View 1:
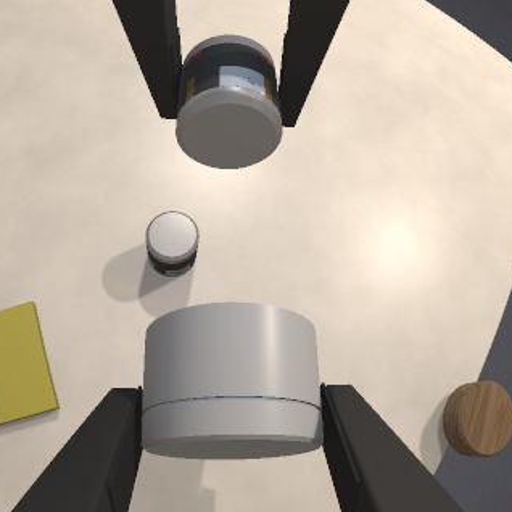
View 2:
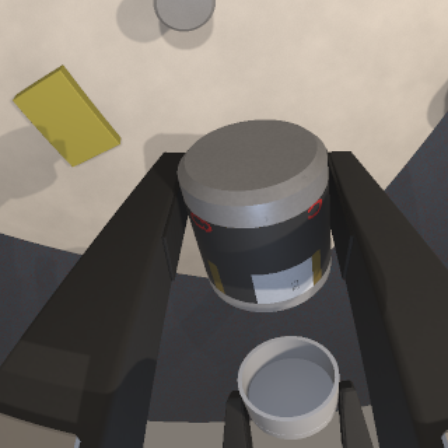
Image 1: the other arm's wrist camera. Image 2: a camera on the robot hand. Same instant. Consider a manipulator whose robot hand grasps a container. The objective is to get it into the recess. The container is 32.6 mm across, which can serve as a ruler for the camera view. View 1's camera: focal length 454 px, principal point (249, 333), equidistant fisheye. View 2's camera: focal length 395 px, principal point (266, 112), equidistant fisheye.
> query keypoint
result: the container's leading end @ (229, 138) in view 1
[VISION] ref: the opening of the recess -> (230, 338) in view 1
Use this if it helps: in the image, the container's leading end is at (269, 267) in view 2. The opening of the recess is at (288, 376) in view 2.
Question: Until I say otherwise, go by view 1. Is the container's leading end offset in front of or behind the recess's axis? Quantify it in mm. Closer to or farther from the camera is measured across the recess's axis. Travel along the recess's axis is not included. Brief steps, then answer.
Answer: View 1: leading end at (229, 138), recess at (230, 338)
View 2: leading end at (269, 267), recess at (288, 376)
Let g be the gap along the axis, d the offset away from view 1's camera, and s the offset to the right in view 1
s ≈ 0.0 mm
In view 1 it looks 60.2 mm out along the axis: 0.94 g - 0.35 d = 60.2
In view 2 it looks 29.8 mm out along the axis: 0.44 g + 0.89 d - 0.08 s = 29.8
Solving: g = 64.6 mm, d = 1.5 mm
So: 1.5 mm behind
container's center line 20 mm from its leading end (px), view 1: (228, 98)
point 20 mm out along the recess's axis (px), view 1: (229, 262)
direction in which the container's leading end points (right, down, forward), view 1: [0.03, 0.93, -0.36]
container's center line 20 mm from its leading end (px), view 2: (260, 211)
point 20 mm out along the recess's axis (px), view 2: (283, 352)
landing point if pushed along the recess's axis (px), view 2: (288, 373)
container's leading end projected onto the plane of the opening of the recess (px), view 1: (230, 340)
